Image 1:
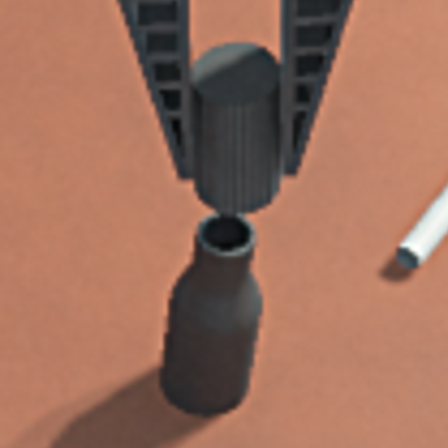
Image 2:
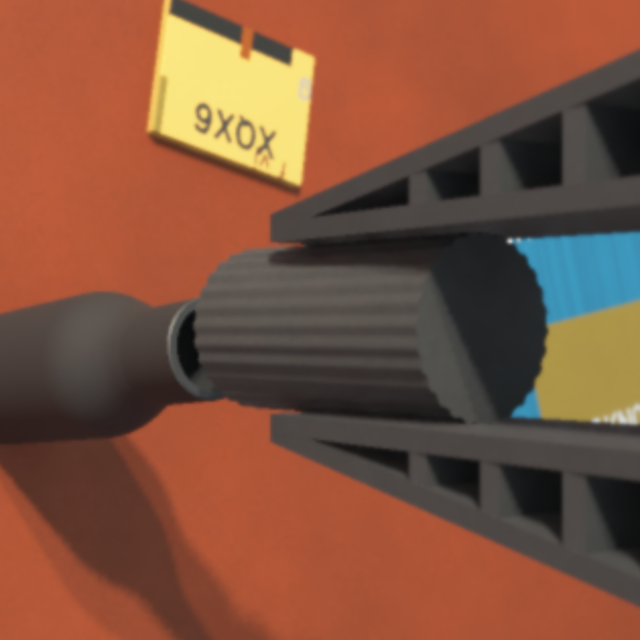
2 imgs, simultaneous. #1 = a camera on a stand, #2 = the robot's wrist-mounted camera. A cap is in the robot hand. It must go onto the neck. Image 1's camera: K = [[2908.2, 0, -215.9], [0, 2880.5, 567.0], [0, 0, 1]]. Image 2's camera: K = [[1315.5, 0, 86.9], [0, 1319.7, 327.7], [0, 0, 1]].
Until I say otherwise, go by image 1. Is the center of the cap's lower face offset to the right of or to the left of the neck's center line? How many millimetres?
Right, 0.8 mm
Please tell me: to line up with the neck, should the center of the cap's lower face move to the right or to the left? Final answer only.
Left
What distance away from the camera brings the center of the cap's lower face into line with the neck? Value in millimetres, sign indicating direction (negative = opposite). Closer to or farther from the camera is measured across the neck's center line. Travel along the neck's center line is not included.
-2.9
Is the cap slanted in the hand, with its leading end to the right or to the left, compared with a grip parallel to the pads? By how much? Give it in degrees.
0°
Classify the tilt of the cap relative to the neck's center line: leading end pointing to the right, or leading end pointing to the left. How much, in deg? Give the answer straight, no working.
Right, 6°
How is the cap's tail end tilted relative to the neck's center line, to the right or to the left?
Left
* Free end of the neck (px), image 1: (226, 232)
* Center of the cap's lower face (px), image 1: (237, 183)
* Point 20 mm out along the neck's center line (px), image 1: (236, 166)
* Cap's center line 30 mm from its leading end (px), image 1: (236, 78)
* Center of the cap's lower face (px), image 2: (256, 328)
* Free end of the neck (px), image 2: (210, 348)
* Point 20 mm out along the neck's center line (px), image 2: (328, 330)
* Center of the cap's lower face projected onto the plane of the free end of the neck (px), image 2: (191, 339)
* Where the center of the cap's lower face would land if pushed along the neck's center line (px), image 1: (231, 222)
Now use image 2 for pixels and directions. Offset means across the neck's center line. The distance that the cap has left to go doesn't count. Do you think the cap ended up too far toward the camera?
Yes
